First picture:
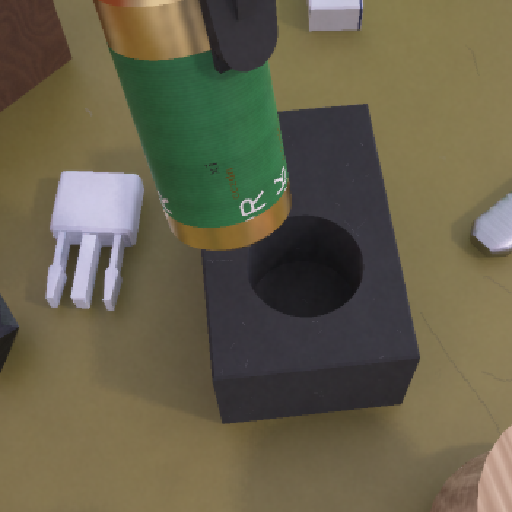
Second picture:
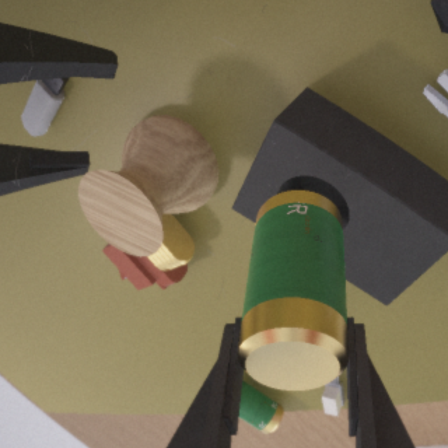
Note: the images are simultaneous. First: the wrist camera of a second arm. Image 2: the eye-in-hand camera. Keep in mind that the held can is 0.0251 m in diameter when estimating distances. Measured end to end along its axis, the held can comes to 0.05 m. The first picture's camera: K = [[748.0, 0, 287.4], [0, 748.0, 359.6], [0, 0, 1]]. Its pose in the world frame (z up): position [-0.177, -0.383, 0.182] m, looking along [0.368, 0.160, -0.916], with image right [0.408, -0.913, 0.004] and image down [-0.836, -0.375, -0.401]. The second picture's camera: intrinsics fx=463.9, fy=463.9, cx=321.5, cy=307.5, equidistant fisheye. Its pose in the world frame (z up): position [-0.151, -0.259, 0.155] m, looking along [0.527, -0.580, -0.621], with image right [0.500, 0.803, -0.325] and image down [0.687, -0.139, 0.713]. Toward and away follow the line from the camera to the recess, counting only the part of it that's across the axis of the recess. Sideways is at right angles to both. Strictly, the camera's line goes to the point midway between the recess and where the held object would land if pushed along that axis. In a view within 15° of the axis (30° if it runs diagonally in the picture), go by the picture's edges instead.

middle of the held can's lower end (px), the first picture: (231, 216)
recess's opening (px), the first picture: (304, 264)
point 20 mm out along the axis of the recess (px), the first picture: (307, 215)
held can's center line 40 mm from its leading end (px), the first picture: (181, 20)
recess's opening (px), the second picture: (312, 208)
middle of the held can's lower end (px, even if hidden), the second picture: (299, 220)
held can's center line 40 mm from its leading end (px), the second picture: (294, 331)
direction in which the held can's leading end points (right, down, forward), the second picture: [0.00, -0.78, 0.63]
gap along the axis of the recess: 25.2 mm
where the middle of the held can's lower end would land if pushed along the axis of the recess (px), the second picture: (326, 176)
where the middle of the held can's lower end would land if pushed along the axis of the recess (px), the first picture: (238, 278)
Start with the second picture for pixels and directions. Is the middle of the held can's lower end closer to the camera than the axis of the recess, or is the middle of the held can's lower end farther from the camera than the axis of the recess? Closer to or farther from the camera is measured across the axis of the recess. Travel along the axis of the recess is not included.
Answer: closer
